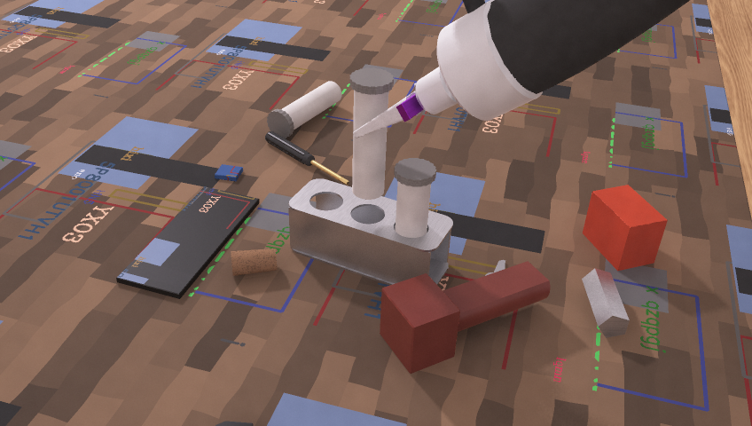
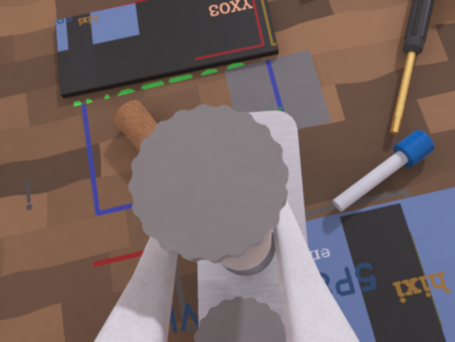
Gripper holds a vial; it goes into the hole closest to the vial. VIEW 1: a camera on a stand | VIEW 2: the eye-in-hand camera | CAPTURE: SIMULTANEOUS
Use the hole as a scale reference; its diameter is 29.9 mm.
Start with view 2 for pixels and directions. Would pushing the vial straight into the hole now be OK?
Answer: Yes. It's lined up and straight, so push it straight in.
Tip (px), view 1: (368, 191)
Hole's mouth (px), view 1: (367, 213)
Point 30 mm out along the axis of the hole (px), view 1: (368, 184)
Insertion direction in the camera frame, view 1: [-0.03, 0.82, 0.58]
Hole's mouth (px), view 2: (245, 244)
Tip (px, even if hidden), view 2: (240, 239)
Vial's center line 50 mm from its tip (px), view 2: (230, 221)
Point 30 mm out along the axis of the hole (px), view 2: (241, 237)
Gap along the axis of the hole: 23.6 mm
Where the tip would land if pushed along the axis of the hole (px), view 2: (243, 244)
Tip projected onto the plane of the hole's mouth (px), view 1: (367, 214)
